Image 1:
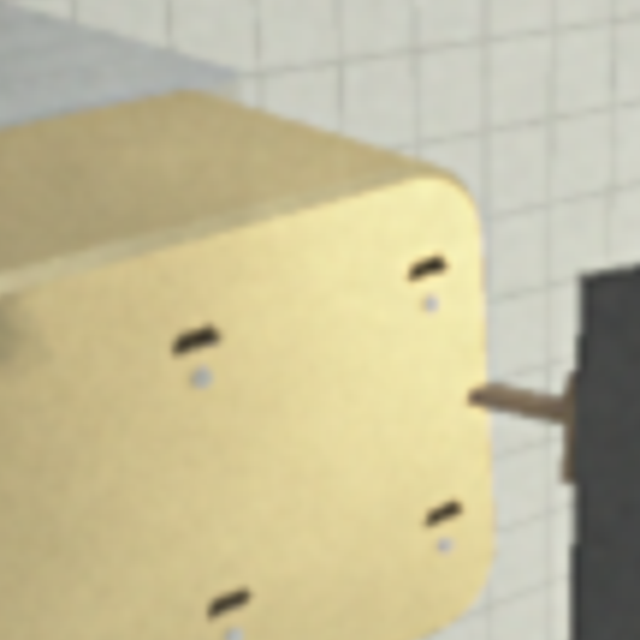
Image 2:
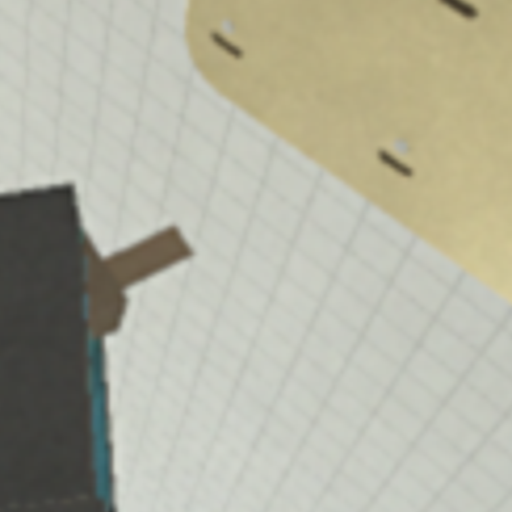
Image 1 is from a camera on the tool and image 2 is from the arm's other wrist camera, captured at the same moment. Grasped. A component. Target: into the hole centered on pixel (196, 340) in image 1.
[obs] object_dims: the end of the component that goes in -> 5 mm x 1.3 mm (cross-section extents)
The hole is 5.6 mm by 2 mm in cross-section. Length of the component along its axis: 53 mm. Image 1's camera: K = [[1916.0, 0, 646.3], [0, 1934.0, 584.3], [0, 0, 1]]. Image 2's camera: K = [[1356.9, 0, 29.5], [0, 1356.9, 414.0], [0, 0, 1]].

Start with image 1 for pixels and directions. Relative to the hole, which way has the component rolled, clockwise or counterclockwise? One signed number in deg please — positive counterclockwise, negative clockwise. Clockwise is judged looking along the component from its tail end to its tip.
-8
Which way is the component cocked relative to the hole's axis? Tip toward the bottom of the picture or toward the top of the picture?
Down
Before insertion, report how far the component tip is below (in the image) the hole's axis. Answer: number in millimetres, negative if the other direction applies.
-6.1
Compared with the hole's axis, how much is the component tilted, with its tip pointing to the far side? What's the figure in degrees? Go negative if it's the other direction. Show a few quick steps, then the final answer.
If it were straight, the component would be seen about 45° from end-on
It's seen about 58° from end-on
Its tail end leans 58 - 45 = 13° to the far side, so its tip points to the near side
Final answer: -13
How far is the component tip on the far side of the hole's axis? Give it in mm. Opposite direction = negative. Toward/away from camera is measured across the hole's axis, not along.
9.8
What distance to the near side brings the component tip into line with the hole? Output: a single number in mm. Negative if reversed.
9.8
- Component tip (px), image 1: x=479, y=392
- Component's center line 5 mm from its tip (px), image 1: x=526, y=402
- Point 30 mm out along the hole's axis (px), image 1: x=390, y=428
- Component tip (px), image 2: x=184, y=240
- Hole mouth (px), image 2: x=394, y=164
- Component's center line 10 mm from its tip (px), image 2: x=116, y=274
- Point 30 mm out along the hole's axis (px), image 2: x=245, y=305
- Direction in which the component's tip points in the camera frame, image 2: [0.87, -0.45, 0.22]
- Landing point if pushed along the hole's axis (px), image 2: x=325, y=113
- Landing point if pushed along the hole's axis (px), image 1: x=295, y=314
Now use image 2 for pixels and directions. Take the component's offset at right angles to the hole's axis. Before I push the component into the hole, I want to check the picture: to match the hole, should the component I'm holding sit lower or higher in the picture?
lower
